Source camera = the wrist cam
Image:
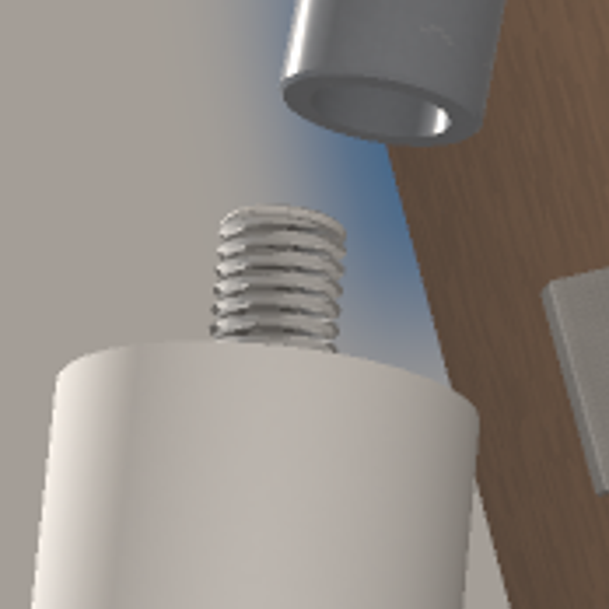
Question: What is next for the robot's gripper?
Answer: Swing the gripped part's tail end 5 deg left and 6 deg to the far side, pivoting on its leading end. Shift the gripped part 5.5 mm right and 1.0 mm to the far side. Then slide it straight in.

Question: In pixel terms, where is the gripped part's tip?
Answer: [284, 226]

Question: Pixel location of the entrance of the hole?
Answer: [379, 112]

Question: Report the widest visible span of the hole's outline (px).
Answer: 141

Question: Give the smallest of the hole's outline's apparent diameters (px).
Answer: 46

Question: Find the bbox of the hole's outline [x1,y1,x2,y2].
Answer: [309, 85, 449, 136]

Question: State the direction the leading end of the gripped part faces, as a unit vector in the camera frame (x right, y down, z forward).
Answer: [0.11, -0.97, 0.21]

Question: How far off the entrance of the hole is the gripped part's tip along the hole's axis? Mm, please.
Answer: 10.6 mm

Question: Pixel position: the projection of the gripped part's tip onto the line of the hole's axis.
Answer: [353, 243]

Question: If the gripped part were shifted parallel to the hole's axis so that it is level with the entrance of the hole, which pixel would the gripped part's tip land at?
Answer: [310, 95]
